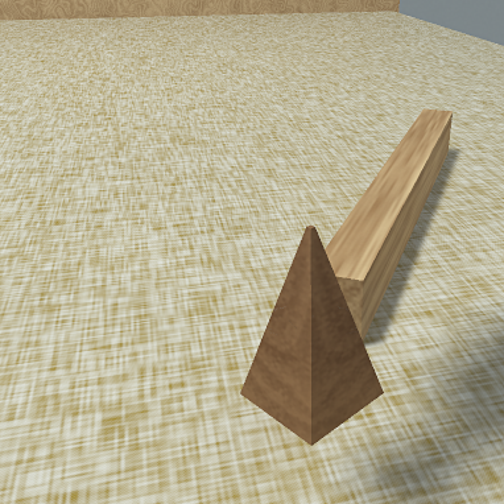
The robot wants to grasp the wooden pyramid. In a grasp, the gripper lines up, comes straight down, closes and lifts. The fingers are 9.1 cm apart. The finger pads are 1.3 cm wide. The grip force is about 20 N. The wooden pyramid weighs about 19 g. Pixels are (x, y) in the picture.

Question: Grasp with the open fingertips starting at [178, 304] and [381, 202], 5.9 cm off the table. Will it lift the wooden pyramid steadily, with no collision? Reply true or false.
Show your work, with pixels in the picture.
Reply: Way in: clear.
The fingers overlap it by 0.6 cm from their tips.
Width at the pads: 0.5 cm
Once gripped, the pads press on it about 15° from head-on.
Weight: about 19 g
Center of mass: [311, 354], 0.0 cm horizontally from the middle of where it's gripped
The pads can hold that.
Answer: true
